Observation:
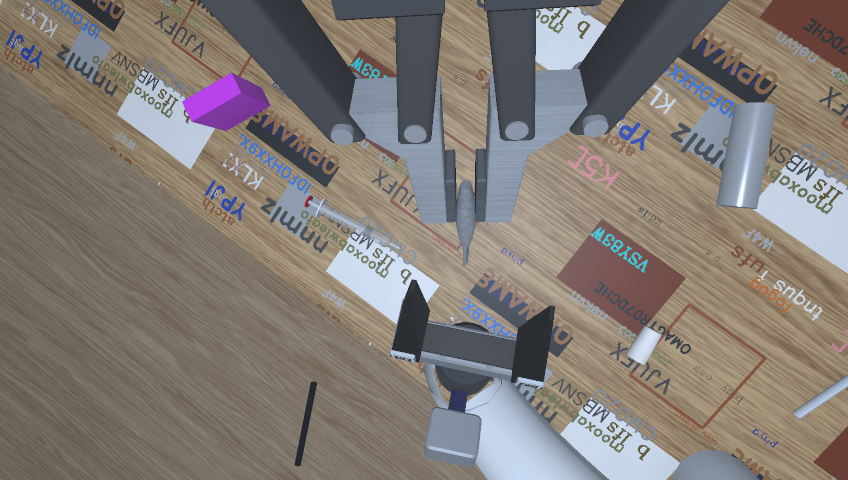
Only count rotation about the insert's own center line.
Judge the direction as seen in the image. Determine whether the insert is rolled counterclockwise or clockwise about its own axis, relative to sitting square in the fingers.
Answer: Clockwise
